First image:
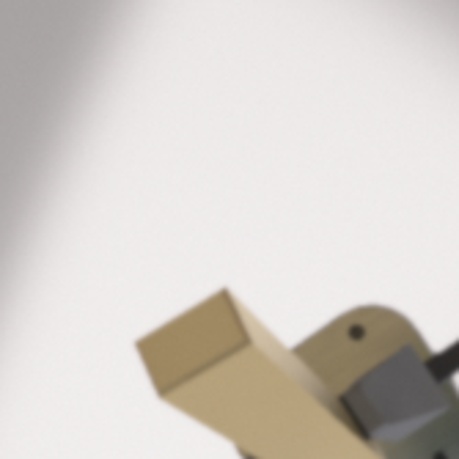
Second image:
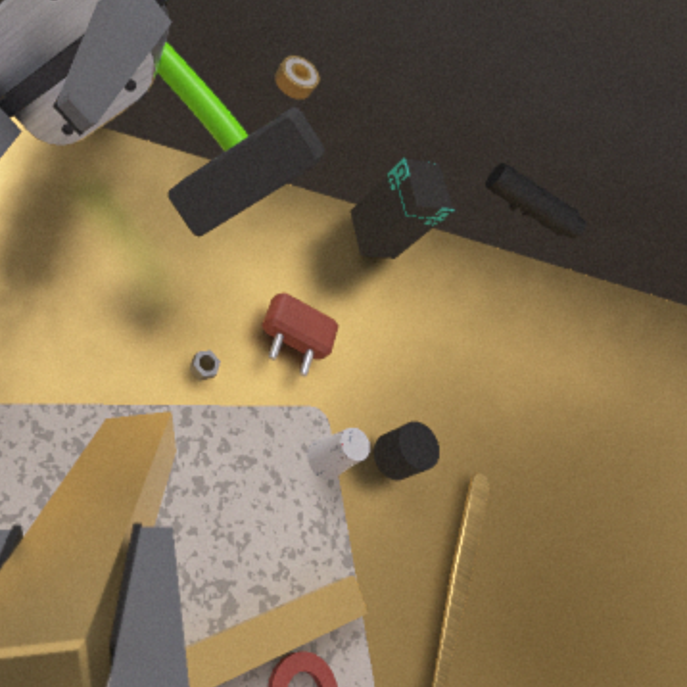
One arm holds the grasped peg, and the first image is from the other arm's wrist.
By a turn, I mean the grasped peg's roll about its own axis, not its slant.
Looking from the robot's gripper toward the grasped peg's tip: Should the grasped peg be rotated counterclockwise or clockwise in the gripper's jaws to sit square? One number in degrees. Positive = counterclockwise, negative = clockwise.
-5
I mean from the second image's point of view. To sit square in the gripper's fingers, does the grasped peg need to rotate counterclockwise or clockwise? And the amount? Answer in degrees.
Clockwise, 5°
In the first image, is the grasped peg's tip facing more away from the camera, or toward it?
Toward
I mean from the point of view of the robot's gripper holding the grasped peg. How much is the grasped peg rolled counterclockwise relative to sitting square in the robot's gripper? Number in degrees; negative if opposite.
5
